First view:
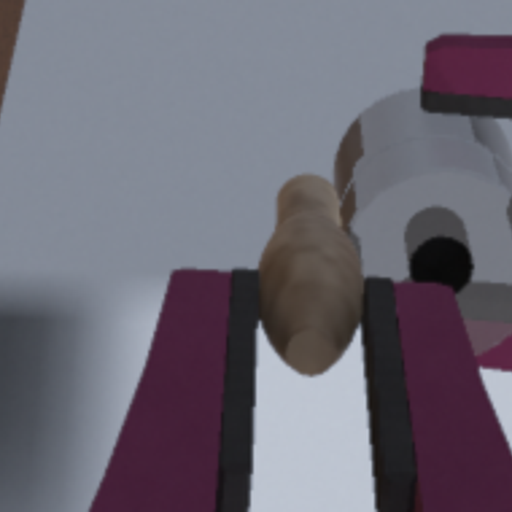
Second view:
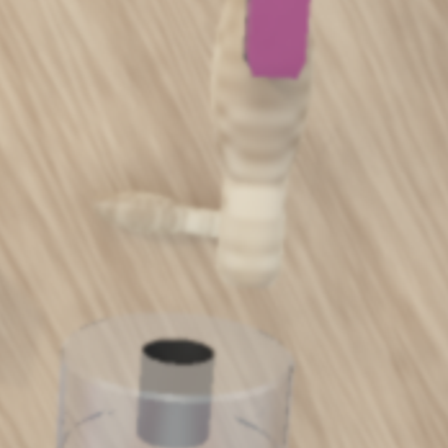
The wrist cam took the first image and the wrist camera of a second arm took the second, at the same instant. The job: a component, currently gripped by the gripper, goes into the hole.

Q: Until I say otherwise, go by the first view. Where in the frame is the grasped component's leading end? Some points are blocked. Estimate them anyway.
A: [307, 200]
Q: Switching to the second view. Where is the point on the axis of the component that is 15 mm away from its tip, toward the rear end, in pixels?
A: [259, 114]
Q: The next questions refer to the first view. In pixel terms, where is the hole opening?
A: [441, 267]
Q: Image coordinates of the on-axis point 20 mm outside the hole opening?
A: [460, 368]
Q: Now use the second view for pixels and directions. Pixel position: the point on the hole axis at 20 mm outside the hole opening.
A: [194, 112]
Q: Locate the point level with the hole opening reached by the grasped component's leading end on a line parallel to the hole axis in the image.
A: [246, 300]
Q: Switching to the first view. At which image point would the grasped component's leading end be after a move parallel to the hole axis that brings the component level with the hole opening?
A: [307, 191]
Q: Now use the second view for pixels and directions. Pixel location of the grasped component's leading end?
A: [248, 279]
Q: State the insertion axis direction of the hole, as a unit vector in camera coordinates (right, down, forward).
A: [-0.07, 0.98, 0.20]
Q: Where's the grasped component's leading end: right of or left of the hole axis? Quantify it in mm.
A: Right, 5.5 mm
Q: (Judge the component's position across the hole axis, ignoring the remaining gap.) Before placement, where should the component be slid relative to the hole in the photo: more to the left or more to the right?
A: It should be slid more to the left.
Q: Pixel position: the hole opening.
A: [178, 351]
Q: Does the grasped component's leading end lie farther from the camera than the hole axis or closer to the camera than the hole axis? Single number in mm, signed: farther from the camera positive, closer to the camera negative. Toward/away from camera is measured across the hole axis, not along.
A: 13.4
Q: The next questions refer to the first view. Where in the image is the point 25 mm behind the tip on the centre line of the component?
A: [310, 324]
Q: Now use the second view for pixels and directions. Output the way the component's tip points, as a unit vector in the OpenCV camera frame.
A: [-0.06, 0.98, 0.20]
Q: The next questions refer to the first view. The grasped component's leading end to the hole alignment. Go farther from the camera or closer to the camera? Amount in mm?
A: Farther, 8.7 mm
